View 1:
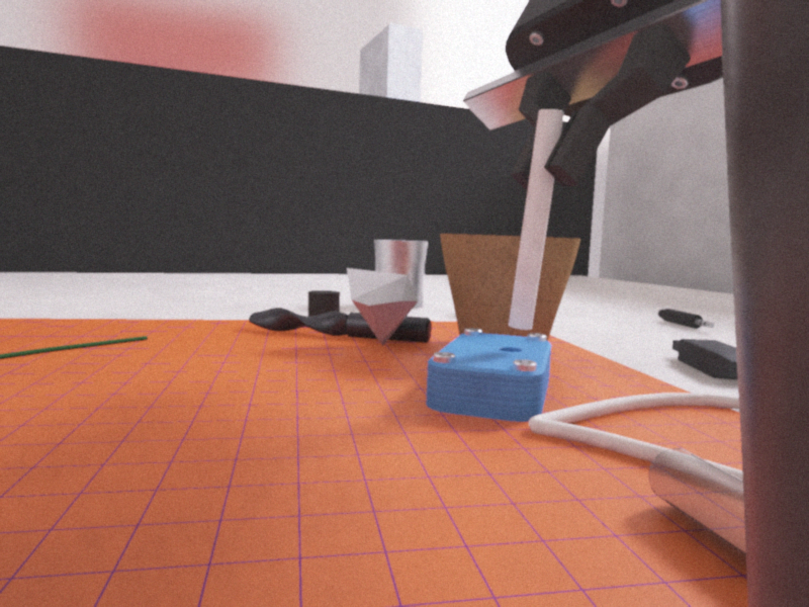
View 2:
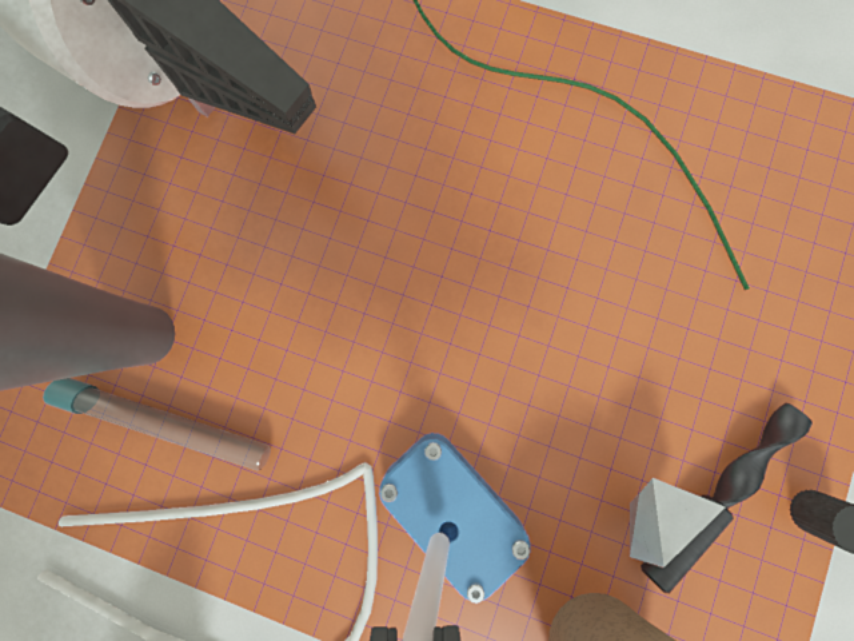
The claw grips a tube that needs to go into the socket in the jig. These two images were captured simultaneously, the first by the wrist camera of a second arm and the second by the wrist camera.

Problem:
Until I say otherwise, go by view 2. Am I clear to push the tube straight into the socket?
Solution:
No. Swing the tube's back end 6 degrees right, pivoting on its tip. Move the tube 3.6 mm right and 0.5 mm toward the camera. Then push it straight in.

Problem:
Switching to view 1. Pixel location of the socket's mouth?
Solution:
(510, 349)

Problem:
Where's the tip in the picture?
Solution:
(520, 326)

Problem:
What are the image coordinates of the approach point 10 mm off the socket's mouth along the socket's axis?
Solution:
(511, 319)

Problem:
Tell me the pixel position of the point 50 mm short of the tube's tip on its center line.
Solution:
(542, 171)

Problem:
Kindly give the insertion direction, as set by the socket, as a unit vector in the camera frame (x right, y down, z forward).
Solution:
[-0.04, 0.99, 0.12]

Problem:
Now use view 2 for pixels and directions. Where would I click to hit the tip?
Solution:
(439, 543)

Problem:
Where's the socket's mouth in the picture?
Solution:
(448, 532)

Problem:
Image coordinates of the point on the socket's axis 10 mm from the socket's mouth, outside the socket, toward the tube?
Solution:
(449, 544)

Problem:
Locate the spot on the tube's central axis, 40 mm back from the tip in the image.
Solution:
(423, 617)

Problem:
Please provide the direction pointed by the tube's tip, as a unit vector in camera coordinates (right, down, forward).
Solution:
[0.13, 0.08, 0.99]

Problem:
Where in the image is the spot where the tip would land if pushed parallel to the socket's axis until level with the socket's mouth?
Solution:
(439, 533)

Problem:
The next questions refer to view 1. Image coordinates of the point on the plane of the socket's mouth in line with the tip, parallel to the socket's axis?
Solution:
(518, 351)

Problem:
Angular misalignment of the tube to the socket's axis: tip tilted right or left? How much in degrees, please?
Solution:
left, 5 degrees

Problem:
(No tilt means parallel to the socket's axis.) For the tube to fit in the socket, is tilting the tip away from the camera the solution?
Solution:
No

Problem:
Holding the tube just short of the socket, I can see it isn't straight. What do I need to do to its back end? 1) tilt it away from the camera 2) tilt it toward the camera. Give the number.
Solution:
1
